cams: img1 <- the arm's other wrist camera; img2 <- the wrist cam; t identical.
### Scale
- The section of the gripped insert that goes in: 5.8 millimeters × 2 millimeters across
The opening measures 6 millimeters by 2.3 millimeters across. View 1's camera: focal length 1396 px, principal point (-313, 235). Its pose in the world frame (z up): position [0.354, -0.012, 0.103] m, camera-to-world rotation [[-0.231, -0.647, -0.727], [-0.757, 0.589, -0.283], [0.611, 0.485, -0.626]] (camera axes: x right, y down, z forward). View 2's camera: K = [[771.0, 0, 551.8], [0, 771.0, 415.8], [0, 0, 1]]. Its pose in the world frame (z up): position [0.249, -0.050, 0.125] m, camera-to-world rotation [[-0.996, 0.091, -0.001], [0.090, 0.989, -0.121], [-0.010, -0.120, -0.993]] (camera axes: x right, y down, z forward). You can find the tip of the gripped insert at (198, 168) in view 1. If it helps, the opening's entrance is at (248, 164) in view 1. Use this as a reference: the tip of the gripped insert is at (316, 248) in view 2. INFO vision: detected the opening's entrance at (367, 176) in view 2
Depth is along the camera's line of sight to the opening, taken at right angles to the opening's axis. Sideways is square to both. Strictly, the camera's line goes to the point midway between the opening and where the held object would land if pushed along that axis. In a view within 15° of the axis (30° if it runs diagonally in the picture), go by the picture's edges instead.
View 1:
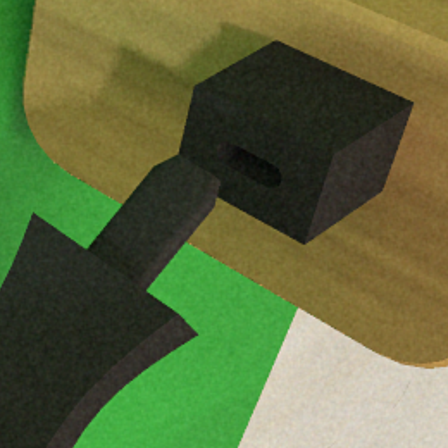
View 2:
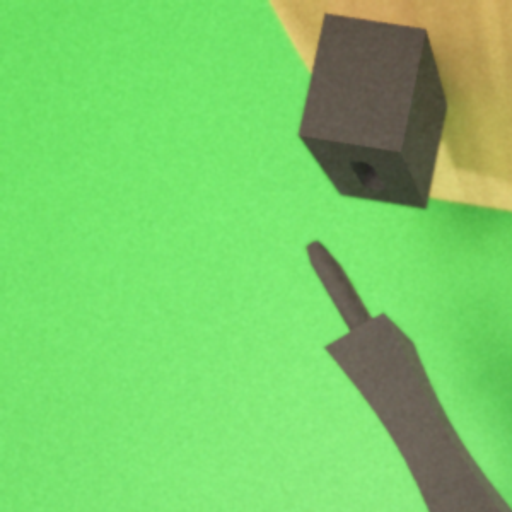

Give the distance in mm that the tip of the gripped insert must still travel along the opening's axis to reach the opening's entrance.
7.6 mm

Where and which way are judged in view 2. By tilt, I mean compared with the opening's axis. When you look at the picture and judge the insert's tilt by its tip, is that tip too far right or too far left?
The tip is too far left.

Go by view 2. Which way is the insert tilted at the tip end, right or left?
Left

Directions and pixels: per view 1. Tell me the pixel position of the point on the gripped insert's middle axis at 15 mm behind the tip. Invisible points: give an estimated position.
(76, 318)

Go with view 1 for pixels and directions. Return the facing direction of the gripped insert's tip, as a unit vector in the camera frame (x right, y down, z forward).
[0.61, -0.79, -0.09]

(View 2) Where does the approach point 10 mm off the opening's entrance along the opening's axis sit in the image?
(345, 279)

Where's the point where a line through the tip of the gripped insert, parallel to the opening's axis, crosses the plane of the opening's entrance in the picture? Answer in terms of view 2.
(333, 170)

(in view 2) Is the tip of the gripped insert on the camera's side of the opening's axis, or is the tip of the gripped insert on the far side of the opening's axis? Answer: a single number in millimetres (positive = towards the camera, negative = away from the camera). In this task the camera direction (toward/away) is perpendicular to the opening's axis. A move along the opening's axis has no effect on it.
-1.1

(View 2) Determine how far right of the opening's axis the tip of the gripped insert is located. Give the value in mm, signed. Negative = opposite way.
-3.0

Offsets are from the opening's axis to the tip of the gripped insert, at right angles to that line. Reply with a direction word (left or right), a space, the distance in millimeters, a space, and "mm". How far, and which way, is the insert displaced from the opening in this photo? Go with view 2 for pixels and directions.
left 3.0 mm

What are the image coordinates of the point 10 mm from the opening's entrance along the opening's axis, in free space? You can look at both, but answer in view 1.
(171, 212)

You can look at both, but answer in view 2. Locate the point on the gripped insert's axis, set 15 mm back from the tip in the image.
(399, 388)

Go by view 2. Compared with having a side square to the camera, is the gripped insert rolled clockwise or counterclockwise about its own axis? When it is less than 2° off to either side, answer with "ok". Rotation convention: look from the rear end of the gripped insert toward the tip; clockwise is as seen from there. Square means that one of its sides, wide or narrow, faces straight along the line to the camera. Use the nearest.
Counterclockwise

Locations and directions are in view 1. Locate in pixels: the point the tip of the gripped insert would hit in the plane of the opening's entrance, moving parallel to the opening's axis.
(257, 132)
